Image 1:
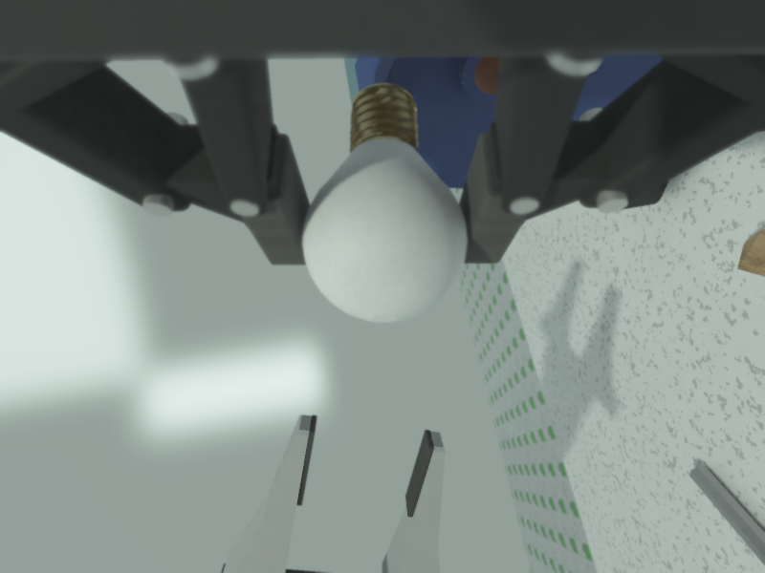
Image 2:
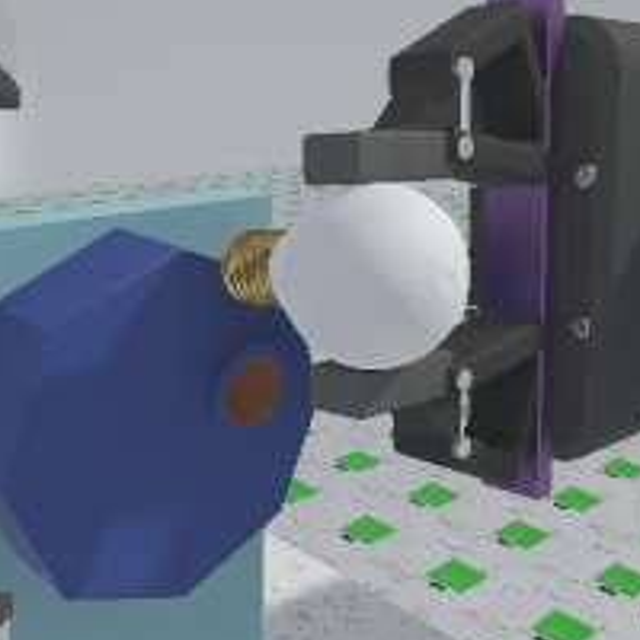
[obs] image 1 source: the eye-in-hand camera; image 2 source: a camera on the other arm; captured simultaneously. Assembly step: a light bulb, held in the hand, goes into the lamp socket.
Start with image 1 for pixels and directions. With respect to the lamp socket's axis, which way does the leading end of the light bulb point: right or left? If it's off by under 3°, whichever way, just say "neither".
right
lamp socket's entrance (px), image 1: (510, 66)
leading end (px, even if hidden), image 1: (383, 107)
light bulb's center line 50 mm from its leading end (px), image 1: (385, 290)
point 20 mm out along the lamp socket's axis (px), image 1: (532, 130)
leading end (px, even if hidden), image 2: (248, 265)
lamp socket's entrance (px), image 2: (254, 392)
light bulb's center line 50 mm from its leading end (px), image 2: (420, 280)
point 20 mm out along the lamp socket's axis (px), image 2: (311, 418)
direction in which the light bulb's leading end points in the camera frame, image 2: [-0.66, -0.14, 0.74]
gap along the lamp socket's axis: 2 mm
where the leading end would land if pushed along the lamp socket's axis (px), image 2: (242, 263)
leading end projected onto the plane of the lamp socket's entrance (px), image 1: (382, 100)
